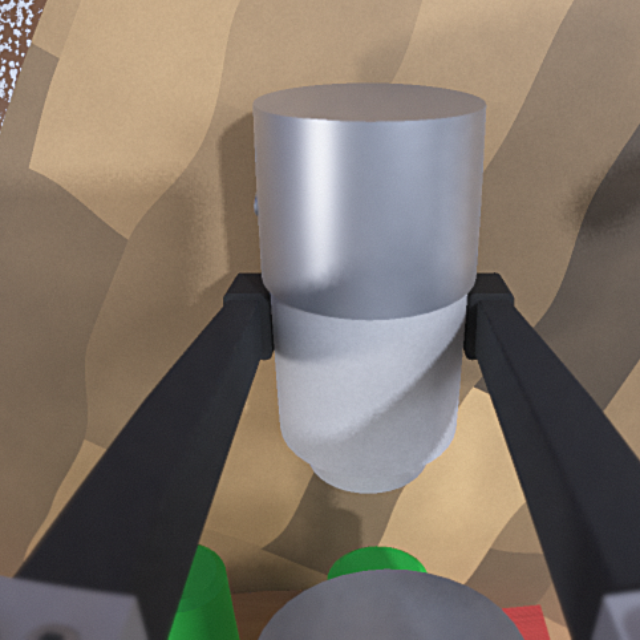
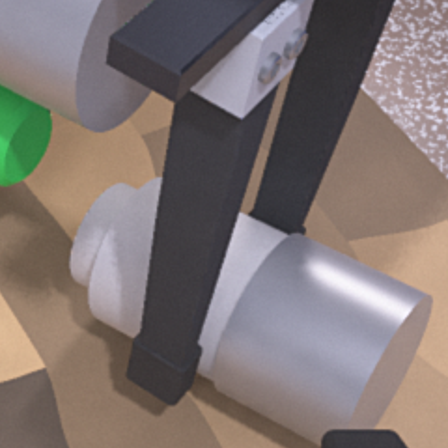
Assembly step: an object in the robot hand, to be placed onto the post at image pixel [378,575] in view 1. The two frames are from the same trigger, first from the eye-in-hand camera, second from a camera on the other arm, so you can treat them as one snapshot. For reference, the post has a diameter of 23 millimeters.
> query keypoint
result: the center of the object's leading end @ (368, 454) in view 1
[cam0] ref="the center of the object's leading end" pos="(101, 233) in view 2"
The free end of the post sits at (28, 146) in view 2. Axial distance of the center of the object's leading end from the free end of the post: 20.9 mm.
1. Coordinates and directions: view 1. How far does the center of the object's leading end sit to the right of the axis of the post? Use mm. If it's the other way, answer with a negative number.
-2.5
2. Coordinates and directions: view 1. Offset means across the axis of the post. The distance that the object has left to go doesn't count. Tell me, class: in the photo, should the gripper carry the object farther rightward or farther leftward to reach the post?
It should carry it farther rightward.
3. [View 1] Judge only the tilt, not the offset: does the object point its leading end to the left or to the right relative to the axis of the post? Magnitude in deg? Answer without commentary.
0°
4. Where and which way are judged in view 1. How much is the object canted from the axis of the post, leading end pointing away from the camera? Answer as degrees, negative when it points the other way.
2
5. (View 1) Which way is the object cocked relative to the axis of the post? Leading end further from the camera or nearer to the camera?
Further
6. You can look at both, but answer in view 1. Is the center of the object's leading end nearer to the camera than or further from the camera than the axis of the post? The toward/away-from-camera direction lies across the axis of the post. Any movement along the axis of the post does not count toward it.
Further
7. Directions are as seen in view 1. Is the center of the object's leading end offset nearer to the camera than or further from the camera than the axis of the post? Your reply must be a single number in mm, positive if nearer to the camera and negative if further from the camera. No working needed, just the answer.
-18.4
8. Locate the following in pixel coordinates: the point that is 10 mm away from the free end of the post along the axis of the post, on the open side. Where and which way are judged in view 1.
(378, 544)
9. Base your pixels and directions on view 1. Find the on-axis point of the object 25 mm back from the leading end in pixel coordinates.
(368, 361)
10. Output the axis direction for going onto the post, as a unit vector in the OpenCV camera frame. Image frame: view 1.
[0.00, 0.94, 0.33]
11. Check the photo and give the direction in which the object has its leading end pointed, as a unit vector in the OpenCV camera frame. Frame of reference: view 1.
[0.00, 0.93, 0.37]
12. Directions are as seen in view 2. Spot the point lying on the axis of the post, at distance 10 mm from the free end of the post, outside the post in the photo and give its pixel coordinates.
(62, 163)
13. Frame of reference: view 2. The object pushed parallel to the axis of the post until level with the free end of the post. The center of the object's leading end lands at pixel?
(34, 196)
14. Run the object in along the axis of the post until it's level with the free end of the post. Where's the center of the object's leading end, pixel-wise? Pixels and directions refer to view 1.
(367, 520)
